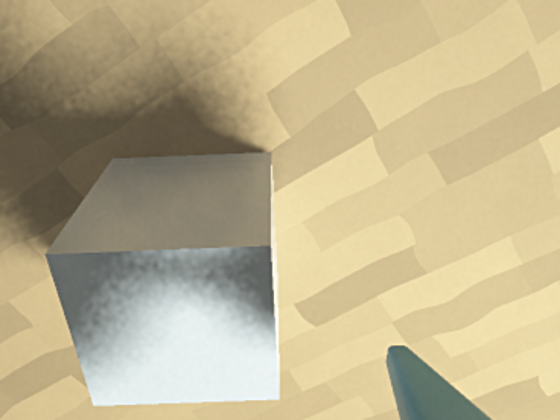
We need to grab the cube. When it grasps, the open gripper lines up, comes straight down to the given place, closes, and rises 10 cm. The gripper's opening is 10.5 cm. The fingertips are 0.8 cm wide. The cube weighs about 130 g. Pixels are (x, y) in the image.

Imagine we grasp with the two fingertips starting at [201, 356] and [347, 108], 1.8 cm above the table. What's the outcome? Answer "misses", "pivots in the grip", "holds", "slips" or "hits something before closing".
slips
